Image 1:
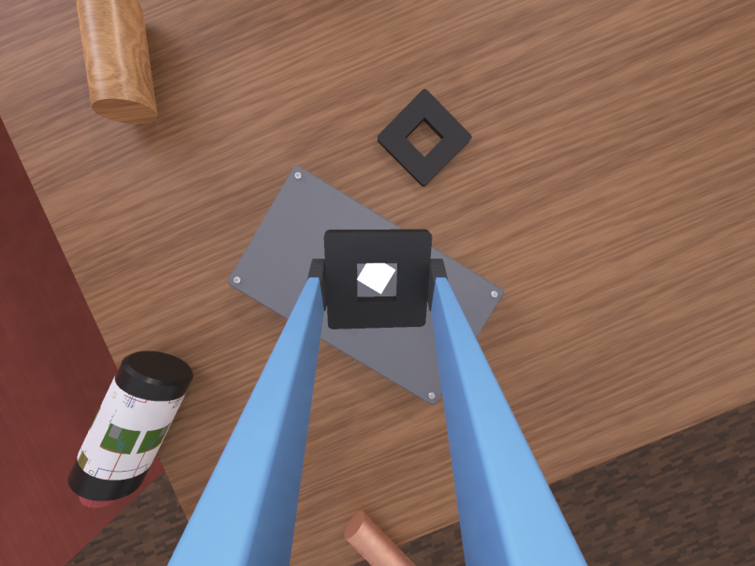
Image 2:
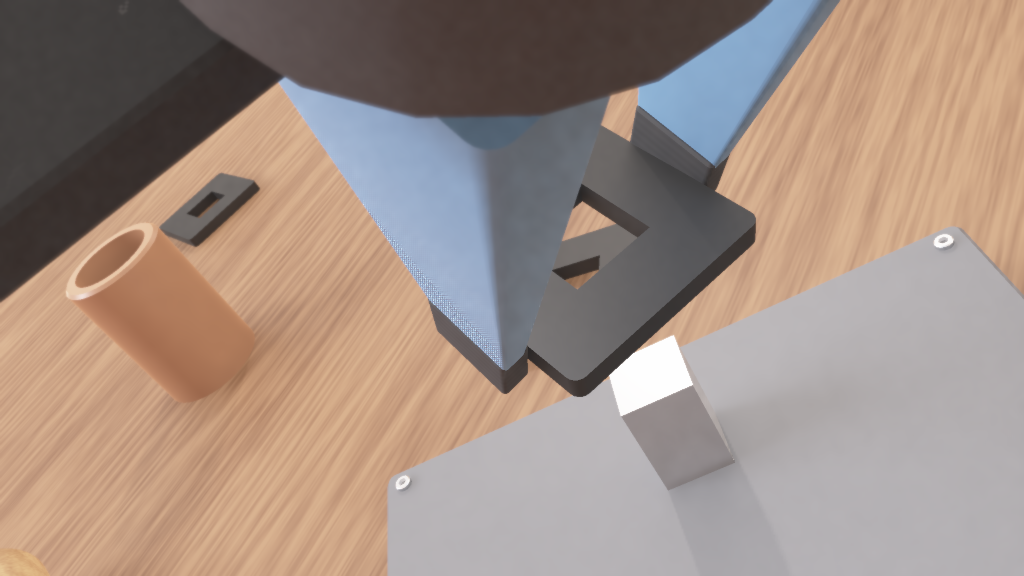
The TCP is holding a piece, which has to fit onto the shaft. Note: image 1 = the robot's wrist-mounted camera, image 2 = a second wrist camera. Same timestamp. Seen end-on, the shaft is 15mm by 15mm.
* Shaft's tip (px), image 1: (376, 274)
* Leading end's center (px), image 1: (377, 278)
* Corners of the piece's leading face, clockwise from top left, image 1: (324, 229), (429, 228), (422, 321), (328, 323)
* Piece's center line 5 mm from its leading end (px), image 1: (377, 282)
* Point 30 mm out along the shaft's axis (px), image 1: (375, 276)
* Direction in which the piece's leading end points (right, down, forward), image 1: [-0.08, -0.38, 0.92]
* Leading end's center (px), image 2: (581, 252)
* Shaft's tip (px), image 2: (647, 374)
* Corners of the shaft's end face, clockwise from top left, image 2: (606, 365), (673, 335), (692, 384), (620, 416)
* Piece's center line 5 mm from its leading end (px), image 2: (578, 234)
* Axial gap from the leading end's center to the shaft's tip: 33.7 mm
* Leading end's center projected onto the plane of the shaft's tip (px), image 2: (652, 374)
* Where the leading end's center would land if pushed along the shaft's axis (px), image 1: (377, 276)

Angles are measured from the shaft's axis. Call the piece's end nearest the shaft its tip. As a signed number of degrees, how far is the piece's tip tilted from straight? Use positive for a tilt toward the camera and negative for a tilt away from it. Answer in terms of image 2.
-17°

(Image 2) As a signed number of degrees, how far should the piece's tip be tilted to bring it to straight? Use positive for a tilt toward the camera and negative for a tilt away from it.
+17°

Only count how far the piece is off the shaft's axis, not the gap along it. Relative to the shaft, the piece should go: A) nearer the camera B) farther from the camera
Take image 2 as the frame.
B

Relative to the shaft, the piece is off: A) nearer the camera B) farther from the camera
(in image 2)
A

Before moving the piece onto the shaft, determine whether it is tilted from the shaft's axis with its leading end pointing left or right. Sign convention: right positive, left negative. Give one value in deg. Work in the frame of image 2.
-12

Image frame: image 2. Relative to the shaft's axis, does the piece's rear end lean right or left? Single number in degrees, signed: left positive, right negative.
-12

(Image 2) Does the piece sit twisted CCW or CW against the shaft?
It sits twisted 31° CCW.

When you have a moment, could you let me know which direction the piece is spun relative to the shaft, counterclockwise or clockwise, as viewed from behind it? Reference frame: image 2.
Counterclockwise

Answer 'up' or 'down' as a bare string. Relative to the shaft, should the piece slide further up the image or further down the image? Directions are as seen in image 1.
up

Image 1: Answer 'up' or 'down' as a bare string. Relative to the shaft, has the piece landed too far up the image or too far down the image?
down
